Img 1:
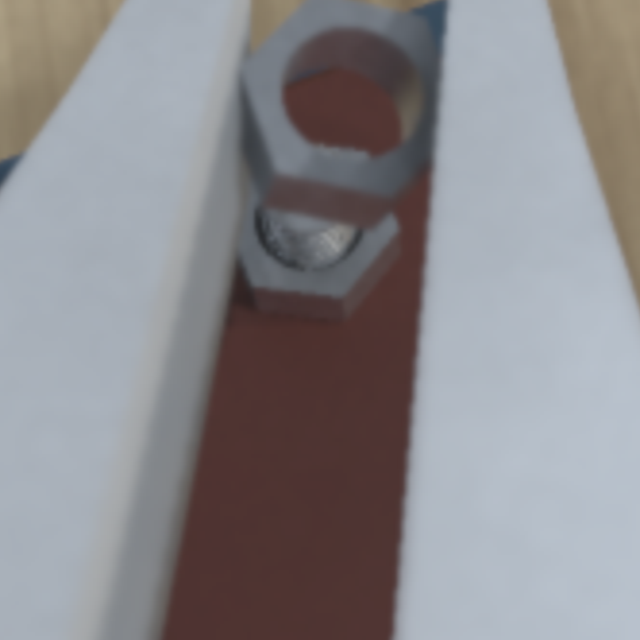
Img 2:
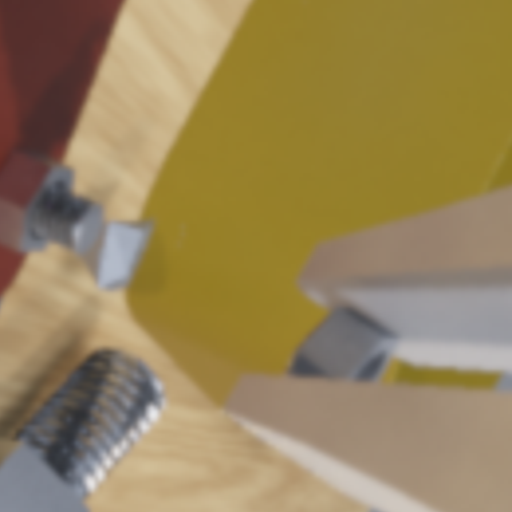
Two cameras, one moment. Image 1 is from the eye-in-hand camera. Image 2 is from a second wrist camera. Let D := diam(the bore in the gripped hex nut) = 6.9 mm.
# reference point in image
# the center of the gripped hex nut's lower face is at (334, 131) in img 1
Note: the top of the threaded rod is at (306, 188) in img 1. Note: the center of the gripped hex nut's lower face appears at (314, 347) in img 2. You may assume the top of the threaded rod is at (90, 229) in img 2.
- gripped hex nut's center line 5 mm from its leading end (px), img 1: (352, 93)
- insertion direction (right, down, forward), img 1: [-0.09, 0.44, 0.89]
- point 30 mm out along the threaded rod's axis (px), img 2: (359, 353)
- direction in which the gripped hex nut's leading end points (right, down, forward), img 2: [-0.67, -0.58, 0.46]
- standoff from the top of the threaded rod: 27.7 mm
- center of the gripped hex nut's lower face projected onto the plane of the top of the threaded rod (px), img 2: (58, 228)
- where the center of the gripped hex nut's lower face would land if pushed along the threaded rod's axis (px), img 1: (352, 307)
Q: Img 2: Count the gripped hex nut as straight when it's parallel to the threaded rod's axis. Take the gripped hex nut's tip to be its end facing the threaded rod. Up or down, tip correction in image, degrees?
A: Down 11°
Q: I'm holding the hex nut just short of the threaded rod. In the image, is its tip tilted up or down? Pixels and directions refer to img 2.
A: Up
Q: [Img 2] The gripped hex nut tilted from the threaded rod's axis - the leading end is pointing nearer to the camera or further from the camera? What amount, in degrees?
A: 2° further
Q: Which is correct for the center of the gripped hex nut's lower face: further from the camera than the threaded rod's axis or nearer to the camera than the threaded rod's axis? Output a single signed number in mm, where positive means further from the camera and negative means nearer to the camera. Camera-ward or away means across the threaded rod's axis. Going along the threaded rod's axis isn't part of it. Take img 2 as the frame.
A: -7.9
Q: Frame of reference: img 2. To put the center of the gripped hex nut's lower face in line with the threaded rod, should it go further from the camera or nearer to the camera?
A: further
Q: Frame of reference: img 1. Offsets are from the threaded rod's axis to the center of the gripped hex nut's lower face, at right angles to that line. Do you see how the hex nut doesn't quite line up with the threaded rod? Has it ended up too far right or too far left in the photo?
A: It's ended up too far right.
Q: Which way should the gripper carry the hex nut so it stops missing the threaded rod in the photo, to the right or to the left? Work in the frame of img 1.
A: It should carry it to the left.
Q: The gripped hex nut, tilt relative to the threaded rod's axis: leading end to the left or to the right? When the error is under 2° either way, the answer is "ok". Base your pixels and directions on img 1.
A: left
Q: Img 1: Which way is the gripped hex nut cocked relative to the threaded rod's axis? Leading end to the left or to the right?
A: left
